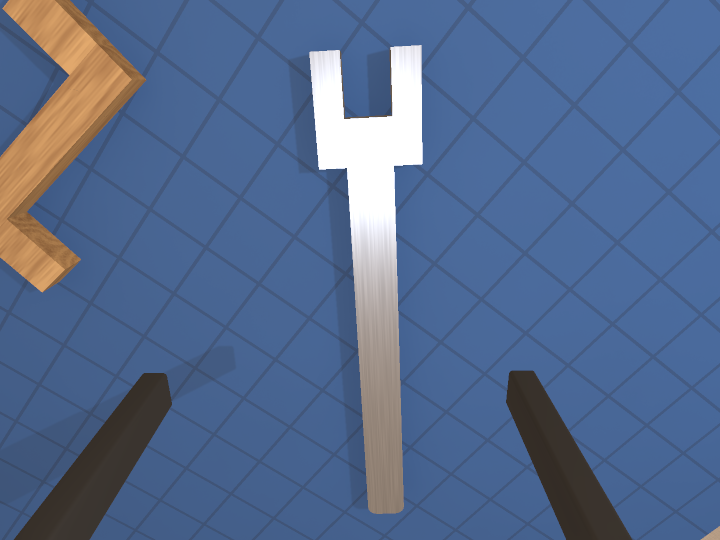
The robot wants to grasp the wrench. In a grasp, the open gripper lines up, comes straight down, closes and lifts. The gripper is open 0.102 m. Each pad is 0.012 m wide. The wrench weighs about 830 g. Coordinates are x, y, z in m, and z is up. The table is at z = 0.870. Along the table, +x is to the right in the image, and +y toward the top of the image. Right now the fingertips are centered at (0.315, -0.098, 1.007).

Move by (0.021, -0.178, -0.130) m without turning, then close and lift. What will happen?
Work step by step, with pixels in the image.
Open fingertips: (307, 501) and (458, 501)
Their height above the table: 0.007 m
Way in: clear.
The fingers overlap it by 0.007 m from their tips.
Width at the pads: 0.023 m
Once gripped, the pads press on it head-on.
Weight: about 830 g
Center of mass: (376, 296), 0.152 m horizontally from the middle of where it's gripped
That's more twist than the pads can resist.
Answer: It swings in the fingers, since they grip too far from its center of mass.
